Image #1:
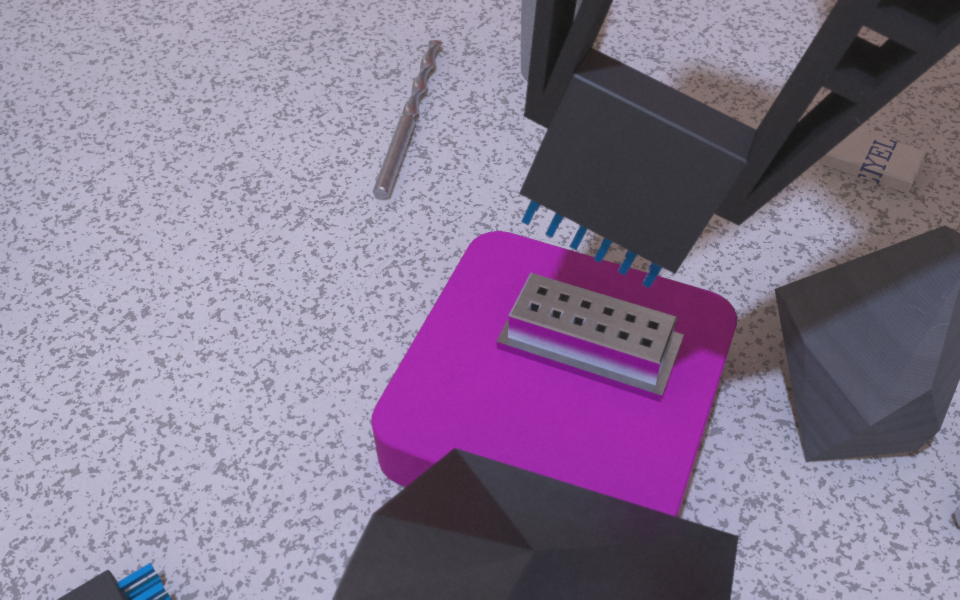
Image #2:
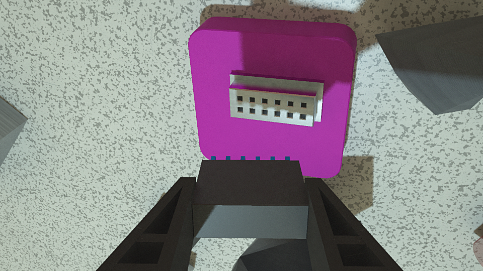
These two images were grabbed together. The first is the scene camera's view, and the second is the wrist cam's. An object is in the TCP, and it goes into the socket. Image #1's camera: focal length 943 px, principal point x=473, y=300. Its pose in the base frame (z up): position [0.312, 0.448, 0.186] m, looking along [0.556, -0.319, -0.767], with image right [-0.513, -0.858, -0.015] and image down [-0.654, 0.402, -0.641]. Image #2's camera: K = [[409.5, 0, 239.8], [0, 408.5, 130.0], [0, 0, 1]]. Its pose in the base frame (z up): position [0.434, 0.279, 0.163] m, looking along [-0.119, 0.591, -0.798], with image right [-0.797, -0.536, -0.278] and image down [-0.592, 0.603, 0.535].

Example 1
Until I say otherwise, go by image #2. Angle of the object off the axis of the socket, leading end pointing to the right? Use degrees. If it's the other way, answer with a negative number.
-10

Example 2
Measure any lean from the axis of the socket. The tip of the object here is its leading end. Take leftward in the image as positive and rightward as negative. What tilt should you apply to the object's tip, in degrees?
-10°

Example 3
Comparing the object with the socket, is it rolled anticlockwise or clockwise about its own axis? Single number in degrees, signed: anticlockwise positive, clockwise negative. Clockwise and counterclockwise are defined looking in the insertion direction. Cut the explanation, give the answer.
0

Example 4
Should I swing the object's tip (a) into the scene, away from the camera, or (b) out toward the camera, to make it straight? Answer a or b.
b

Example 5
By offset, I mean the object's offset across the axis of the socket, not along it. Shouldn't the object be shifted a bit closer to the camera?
Yes

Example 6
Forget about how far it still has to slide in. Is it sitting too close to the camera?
No
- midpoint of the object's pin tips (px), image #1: x=589, y=245
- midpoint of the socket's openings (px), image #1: x=593, y=315
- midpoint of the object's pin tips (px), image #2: x=250, y=164
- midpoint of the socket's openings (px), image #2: x=270, y=107
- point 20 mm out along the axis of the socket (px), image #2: x=258, y=135
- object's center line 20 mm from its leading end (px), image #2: x=250, y=195
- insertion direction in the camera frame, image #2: [0.28, -0.54, 0.80]
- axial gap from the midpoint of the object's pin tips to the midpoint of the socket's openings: 28.4 mm
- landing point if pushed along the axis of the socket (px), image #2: x=268, y=122
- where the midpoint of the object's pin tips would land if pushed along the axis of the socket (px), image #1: x=579, y=337
